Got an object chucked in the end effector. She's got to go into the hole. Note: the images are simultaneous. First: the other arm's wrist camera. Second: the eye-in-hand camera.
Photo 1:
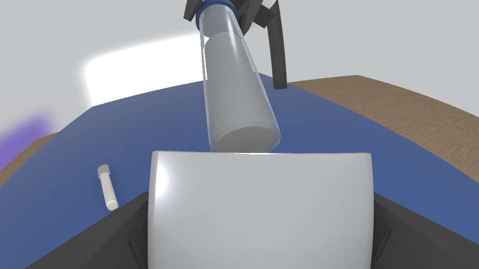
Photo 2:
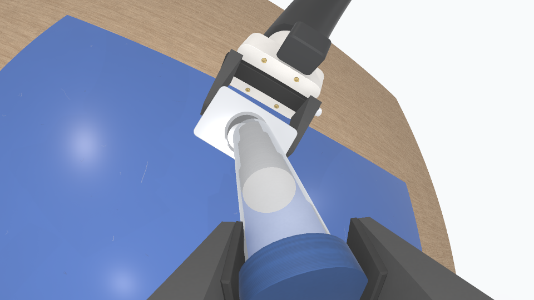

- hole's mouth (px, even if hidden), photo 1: [258, 164]
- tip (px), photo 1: [246, 146]
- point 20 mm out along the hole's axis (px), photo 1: [258, 112]
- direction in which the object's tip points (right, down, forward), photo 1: [0.17, 0.80, -0.57]
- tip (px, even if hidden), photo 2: [252, 137]
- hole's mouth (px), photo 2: [246, 133]
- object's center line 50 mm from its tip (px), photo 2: [263, 172]
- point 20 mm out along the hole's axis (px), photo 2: [249, 131]
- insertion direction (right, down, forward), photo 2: [-0.16, 0.00, 0.99]
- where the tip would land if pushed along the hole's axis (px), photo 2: [251, 137]
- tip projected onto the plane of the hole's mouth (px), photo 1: [246, 164]
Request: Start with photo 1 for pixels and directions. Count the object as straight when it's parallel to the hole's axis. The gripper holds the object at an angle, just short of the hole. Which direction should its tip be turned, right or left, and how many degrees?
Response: Left, 12.3 degrees
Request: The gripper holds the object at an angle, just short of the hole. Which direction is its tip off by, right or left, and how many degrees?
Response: Right, 12.3 degrees
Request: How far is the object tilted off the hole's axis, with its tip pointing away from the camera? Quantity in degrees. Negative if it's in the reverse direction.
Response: -19.0
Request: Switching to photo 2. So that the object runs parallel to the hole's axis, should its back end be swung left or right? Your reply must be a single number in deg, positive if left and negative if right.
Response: 0.7
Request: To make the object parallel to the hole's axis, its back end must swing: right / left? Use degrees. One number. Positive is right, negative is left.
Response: -0.7
